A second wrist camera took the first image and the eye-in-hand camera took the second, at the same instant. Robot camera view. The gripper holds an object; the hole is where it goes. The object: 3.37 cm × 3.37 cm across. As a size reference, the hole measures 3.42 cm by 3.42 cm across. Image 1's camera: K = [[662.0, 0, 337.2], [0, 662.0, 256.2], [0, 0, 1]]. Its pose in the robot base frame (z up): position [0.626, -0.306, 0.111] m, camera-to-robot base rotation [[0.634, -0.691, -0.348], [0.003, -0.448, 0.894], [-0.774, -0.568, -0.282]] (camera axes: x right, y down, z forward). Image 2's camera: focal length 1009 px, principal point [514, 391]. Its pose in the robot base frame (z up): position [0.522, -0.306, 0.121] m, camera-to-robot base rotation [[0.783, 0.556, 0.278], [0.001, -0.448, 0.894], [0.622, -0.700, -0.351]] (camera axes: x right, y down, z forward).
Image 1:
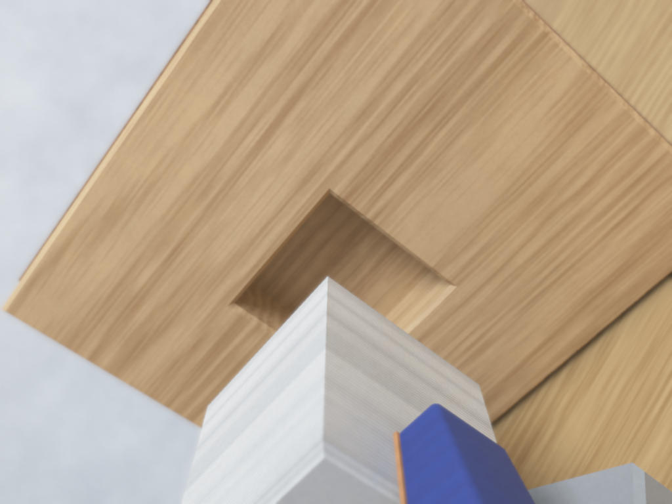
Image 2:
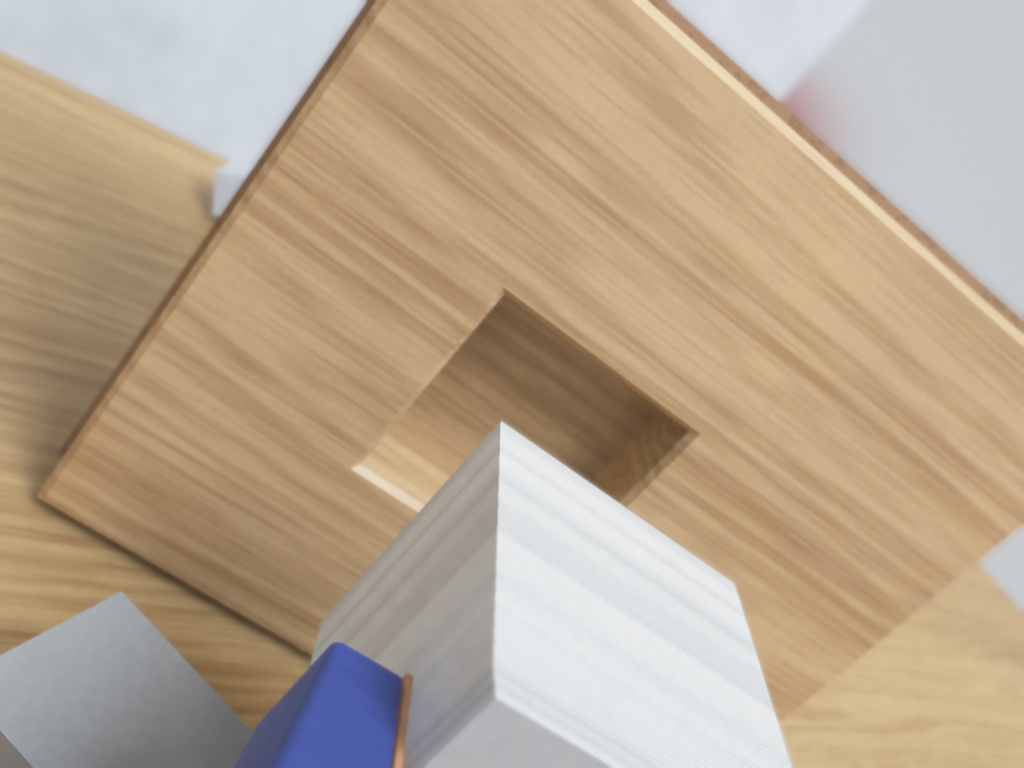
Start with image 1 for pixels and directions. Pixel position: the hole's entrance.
[341, 296]
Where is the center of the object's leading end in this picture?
[342, 391]
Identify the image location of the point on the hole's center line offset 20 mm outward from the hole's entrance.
[341, 347]
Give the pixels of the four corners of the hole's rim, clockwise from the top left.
[330, 194], [450, 287], [351, 384], [233, 305]
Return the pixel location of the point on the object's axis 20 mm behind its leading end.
[342, 475]
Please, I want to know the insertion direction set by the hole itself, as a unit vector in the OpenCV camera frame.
[0.00, -0.45, 0.89]
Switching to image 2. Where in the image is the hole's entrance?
[523, 451]
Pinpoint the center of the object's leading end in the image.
[525, 595]
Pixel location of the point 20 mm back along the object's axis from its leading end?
[527, 724]
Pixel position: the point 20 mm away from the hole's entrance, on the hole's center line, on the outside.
[525, 529]
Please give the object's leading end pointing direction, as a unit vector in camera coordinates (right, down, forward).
[0.00, -0.45, 0.89]
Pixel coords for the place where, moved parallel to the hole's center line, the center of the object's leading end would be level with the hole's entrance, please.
[523, 451]
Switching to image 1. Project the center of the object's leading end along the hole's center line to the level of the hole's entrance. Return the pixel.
[341, 296]
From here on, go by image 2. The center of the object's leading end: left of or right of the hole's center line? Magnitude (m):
0.0000 m
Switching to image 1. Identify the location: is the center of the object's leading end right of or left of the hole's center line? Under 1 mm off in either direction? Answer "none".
none
